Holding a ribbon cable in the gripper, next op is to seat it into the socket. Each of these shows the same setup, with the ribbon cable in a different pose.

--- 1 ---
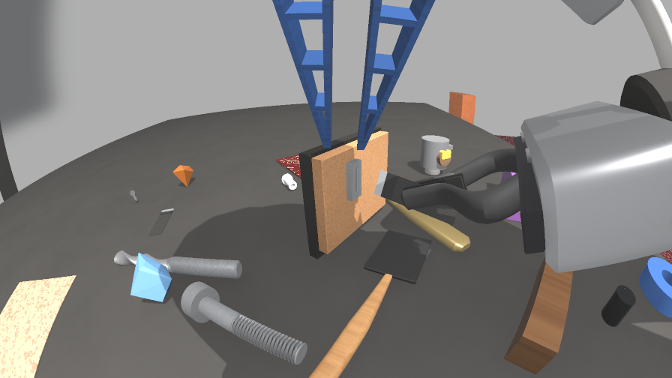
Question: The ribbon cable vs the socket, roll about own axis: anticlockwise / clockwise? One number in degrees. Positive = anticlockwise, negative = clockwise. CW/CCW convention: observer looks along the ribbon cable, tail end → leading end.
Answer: -17.1
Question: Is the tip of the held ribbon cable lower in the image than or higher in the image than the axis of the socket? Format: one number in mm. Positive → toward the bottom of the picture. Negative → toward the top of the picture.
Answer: -2.0
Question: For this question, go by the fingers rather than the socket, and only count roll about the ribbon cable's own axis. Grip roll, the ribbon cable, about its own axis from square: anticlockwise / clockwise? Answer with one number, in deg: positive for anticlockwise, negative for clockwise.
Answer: -17.0
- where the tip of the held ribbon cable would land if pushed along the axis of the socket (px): [354, 176]

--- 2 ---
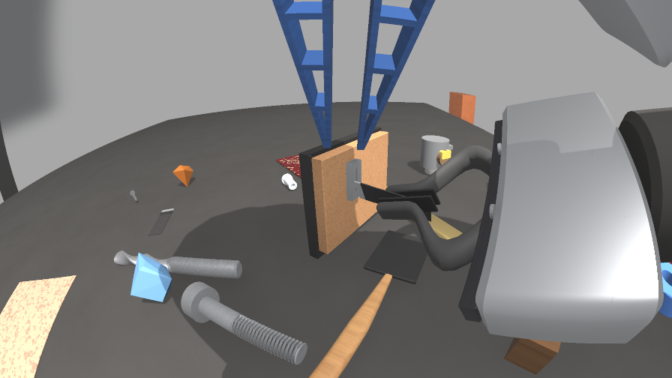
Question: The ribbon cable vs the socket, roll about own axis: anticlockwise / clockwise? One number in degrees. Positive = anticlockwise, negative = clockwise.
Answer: 24.0
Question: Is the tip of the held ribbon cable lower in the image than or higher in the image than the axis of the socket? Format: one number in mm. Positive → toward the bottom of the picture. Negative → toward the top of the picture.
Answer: 4.8
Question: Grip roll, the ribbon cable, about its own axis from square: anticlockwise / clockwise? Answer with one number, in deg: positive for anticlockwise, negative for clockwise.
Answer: -0.2
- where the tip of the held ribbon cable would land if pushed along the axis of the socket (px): [354, 188]

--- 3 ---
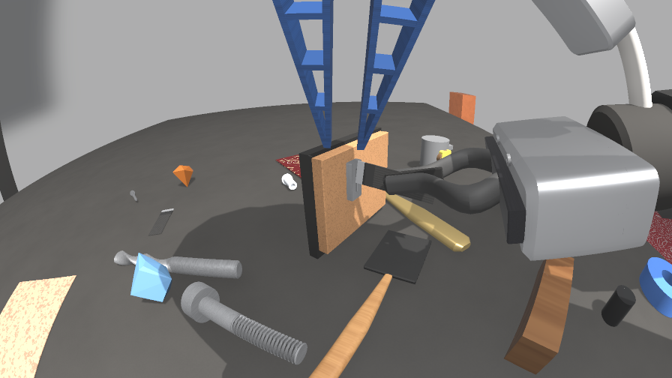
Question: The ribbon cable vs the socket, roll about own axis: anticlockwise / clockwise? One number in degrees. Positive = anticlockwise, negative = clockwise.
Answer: 0.0
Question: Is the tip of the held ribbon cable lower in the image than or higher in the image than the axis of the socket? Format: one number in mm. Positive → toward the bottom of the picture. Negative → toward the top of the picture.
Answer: -4.7
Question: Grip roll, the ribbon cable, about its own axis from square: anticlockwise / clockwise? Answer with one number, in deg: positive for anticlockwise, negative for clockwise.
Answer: 0.0
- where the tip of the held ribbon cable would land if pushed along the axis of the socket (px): [355, 171]
